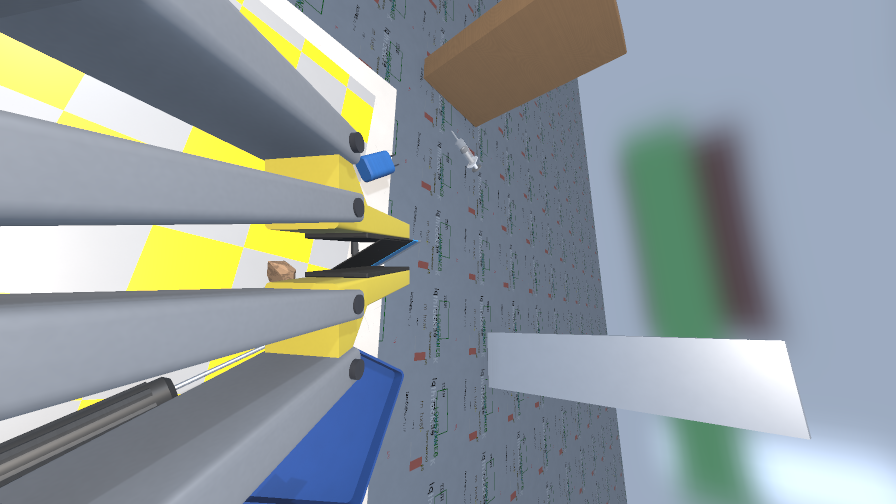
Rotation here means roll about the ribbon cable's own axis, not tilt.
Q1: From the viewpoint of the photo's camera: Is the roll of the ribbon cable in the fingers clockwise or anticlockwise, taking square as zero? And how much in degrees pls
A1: 29° anticlockwise
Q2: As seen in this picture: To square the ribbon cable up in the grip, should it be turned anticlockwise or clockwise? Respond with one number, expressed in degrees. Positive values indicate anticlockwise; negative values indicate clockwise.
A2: -29
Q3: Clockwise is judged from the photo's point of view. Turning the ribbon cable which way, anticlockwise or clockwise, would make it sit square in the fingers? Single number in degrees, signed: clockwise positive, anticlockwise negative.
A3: 29
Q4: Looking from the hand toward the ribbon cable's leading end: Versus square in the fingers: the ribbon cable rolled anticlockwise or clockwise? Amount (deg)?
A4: 29° anticlockwise
